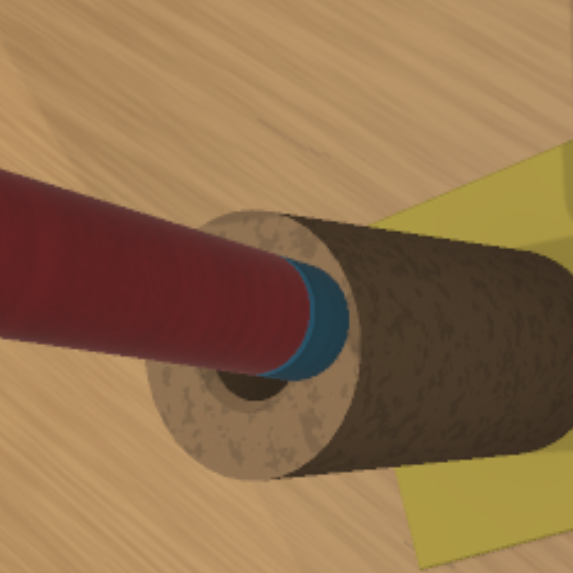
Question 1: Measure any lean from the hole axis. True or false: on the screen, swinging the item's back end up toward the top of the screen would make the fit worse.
True

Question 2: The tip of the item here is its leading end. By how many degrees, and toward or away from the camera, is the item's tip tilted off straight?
8 degrees, away from the camera.

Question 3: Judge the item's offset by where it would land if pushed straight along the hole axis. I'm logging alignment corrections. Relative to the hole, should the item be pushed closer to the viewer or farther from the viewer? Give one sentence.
It should be pushed farther from the viewer.

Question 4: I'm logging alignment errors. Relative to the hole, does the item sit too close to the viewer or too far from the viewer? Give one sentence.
It sits too close to the viewer.

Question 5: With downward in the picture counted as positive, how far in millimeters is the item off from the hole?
-2.4 mm

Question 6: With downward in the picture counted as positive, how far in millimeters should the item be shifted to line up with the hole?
+2.4 mm

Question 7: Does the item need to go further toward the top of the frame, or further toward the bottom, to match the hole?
Further toward the bottom
